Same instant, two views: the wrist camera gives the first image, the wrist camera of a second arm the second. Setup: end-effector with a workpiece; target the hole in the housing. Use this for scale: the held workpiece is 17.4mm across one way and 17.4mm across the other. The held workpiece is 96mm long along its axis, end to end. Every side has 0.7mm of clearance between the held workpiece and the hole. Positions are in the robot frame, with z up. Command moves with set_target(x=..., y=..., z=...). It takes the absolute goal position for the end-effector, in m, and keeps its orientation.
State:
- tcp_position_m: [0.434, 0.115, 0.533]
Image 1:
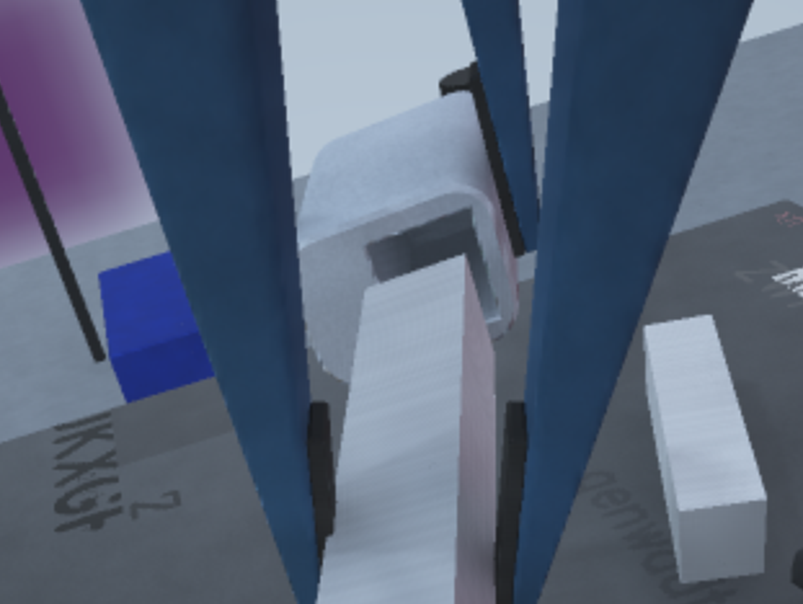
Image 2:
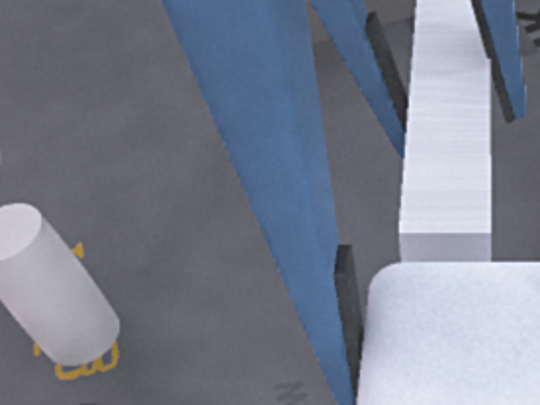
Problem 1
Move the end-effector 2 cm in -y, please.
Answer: set_target(x=0.434, y=0.095, z=0.533)
